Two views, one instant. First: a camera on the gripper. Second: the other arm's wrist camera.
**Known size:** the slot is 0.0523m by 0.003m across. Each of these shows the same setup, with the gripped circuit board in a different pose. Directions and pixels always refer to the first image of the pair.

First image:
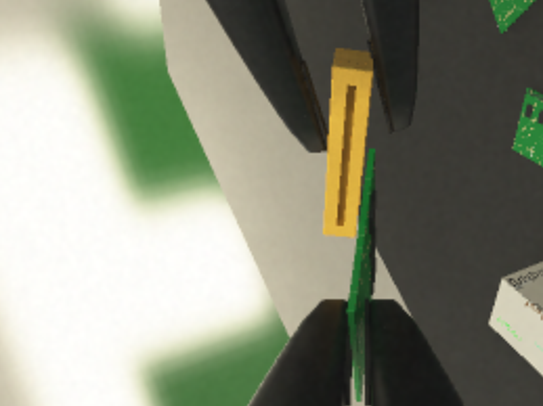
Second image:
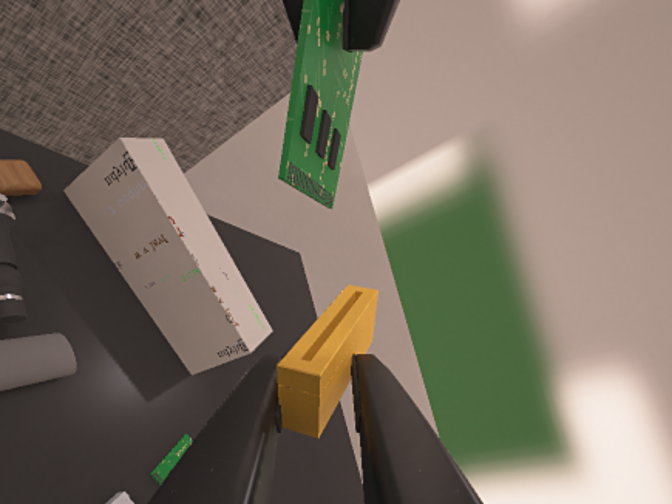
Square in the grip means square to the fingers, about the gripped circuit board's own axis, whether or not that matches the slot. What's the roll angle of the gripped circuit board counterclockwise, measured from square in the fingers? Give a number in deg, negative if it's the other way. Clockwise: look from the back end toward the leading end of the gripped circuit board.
+1
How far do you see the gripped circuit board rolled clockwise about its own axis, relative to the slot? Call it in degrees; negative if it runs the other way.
-6
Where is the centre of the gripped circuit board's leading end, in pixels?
(372, 216)
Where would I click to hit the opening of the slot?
(345, 162)
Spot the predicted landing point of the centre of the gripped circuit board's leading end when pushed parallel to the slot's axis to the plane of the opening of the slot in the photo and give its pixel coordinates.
(371, 164)

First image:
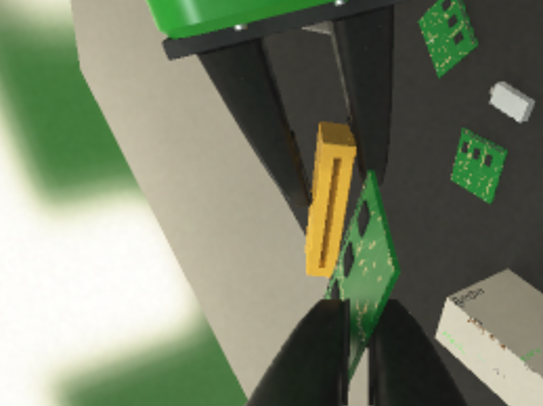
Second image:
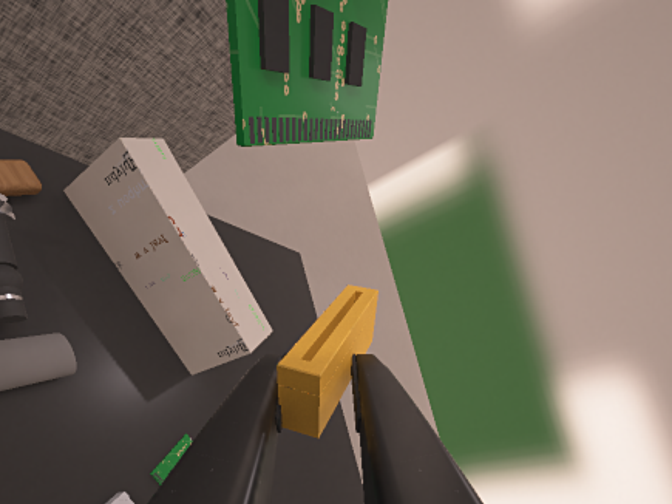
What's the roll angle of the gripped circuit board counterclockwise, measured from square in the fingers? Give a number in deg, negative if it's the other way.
-19
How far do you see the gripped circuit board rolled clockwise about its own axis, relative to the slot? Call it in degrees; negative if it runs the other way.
+9
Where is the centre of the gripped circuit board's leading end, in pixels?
(345, 242)
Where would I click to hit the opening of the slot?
(329, 217)
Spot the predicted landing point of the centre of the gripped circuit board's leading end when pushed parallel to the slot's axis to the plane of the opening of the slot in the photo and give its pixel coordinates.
(333, 172)

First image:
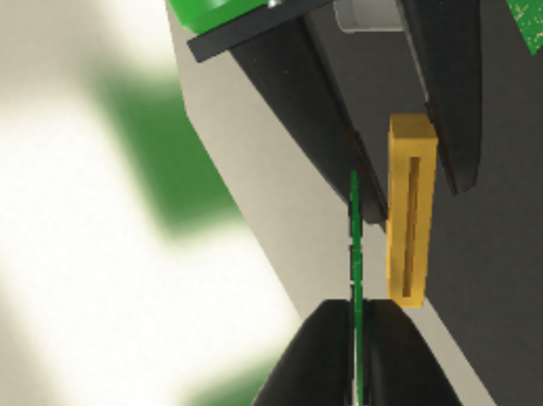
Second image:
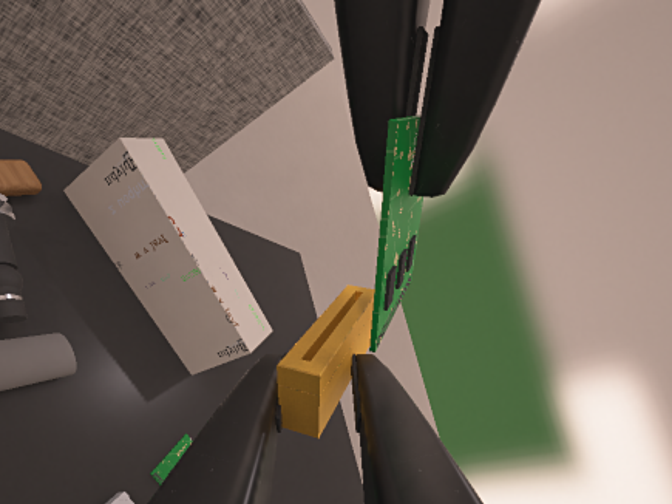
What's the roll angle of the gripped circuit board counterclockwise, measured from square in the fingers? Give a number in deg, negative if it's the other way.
0
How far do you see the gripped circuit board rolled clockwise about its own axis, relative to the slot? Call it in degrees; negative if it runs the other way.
0
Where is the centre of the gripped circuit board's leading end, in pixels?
(355, 247)
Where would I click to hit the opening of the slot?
(410, 234)
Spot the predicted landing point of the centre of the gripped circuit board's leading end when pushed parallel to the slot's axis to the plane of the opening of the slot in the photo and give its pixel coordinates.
(355, 236)

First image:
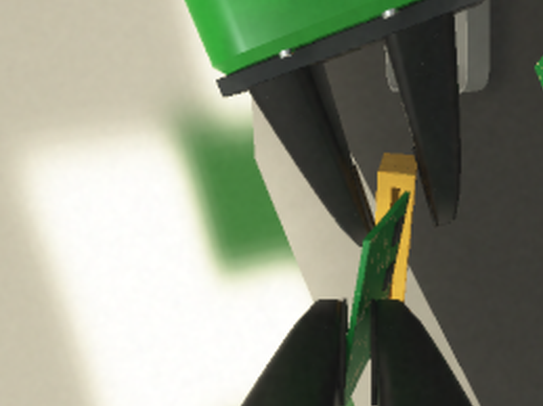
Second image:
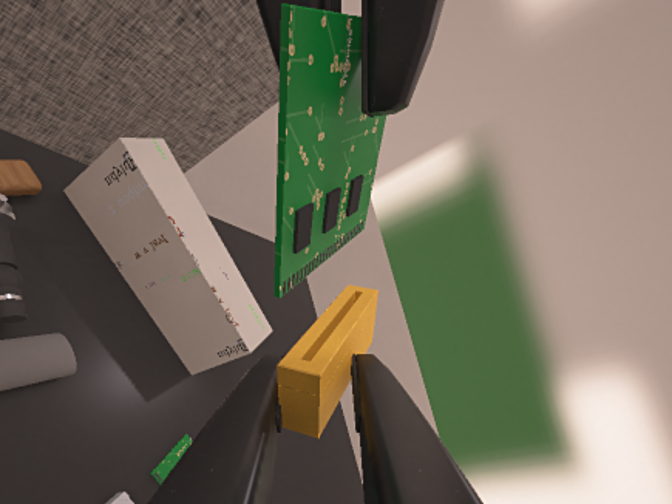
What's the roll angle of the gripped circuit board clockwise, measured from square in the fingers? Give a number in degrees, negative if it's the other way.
+10
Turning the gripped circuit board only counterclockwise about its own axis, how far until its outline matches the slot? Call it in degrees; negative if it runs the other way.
+6
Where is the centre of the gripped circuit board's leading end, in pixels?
(392, 268)
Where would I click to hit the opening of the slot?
(390, 256)
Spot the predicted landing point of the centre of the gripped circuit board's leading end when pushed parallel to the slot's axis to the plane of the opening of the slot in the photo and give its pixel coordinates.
(397, 238)

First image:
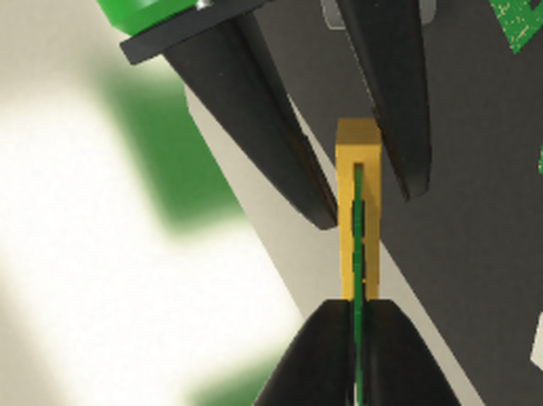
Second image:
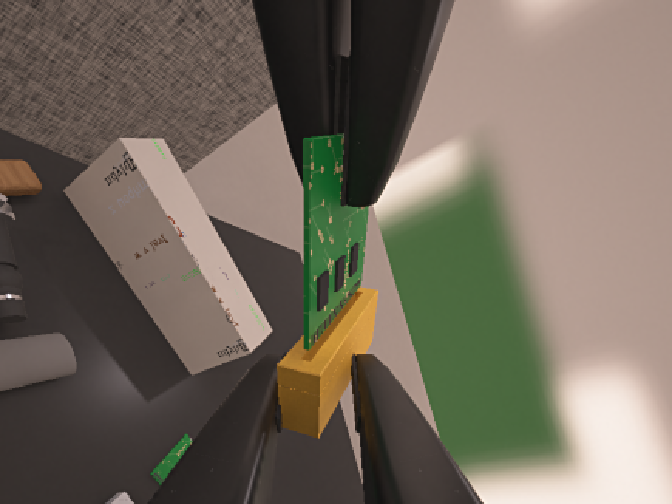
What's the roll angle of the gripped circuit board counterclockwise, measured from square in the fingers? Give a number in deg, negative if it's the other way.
0
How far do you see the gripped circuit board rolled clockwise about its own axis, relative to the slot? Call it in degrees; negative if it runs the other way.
0
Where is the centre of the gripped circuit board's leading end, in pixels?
(359, 245)
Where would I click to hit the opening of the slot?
(359, 240)
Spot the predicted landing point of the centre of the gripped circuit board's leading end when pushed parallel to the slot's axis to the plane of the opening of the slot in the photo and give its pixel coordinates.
(359, 240)
